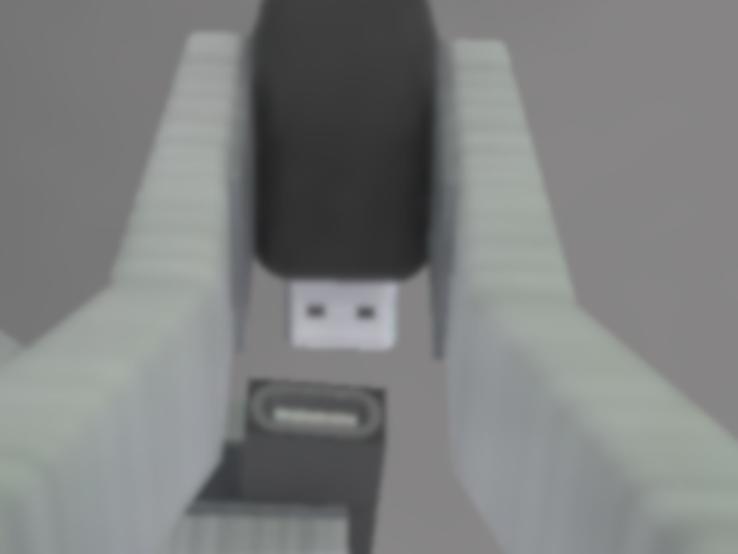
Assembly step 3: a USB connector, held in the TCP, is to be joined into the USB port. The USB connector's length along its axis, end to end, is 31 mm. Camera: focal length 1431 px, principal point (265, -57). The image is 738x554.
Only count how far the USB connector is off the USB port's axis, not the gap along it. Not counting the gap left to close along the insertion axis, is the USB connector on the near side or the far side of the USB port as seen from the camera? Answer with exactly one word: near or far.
near
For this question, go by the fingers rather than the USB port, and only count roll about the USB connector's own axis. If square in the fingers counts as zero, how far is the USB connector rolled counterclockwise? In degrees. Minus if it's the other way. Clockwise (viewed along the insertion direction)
0
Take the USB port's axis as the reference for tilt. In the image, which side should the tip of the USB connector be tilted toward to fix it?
Left
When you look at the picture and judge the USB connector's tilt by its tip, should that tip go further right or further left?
The tip should go further left.
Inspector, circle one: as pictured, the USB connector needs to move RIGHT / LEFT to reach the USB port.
Left
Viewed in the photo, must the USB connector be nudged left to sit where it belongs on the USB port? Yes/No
Yes
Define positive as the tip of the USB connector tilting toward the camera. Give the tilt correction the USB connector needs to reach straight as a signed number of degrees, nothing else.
-11
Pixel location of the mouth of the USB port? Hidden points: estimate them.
(316, 410)
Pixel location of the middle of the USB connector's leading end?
(340, 340)
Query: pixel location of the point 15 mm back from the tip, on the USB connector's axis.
(343, 162)
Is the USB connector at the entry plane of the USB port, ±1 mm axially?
no
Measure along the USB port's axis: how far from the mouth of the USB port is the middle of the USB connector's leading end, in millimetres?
12.3 mm
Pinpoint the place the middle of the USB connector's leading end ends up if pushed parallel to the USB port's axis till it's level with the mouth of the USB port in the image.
(329, 450)
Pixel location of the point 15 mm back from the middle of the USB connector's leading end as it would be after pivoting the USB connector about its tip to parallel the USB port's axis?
(355, 186)
